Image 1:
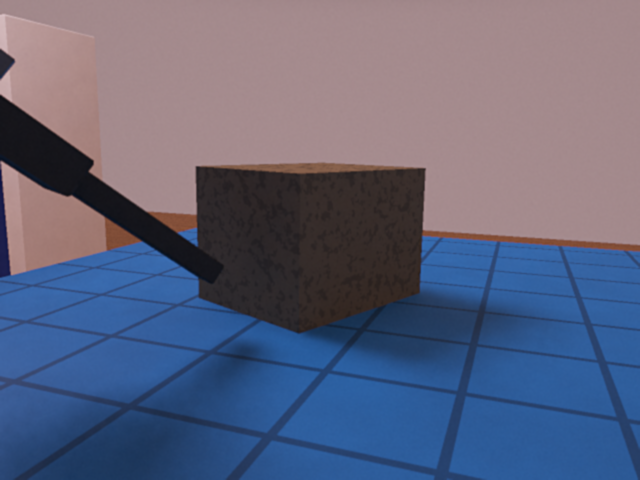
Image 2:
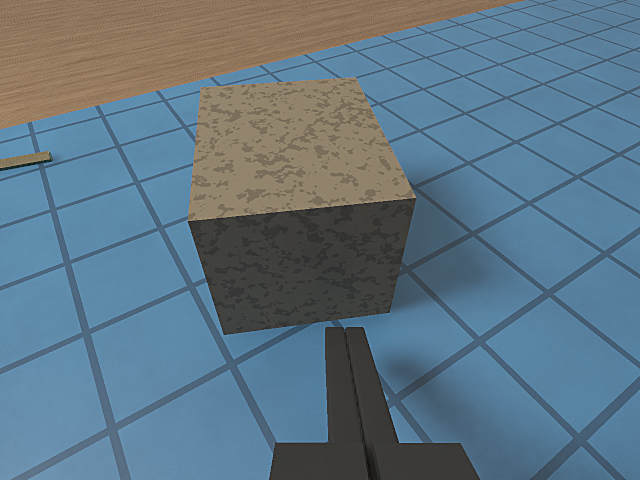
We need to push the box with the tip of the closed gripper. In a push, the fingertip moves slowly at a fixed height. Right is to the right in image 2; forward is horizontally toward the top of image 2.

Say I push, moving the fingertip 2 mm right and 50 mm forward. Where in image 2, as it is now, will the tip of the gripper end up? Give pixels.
[344, 243]

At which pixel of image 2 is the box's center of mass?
[293, 198]

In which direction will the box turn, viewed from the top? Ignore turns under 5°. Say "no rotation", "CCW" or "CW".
CCW

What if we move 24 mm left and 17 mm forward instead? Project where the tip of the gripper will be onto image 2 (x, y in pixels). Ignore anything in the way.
[284, 301]

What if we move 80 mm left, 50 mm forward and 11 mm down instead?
[173, 257]
